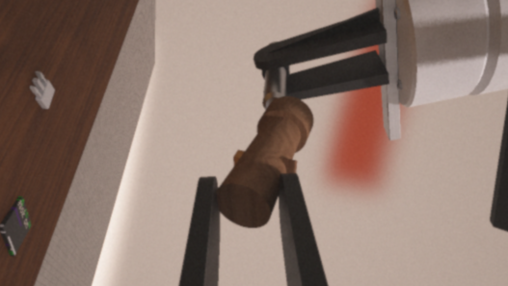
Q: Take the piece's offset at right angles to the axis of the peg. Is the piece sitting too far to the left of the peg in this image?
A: No

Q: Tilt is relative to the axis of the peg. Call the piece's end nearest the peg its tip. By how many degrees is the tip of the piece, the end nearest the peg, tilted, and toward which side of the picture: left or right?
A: 16° to the right

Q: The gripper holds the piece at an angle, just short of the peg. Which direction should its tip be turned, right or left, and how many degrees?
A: Left, 16 degrees

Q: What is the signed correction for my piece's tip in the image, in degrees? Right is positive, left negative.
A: -16°
